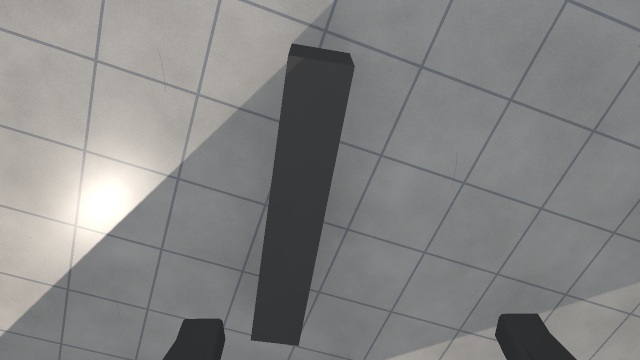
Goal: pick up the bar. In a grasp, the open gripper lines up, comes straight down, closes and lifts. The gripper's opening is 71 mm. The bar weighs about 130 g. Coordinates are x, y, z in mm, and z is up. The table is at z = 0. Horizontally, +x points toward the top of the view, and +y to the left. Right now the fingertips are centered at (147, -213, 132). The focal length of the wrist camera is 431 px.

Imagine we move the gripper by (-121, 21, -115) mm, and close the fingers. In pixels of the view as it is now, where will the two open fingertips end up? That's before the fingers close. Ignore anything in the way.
(245, 333) and (359, 331)

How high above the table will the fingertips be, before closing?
17 mm

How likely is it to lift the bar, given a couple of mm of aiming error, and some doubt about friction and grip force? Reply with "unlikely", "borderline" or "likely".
unlikely
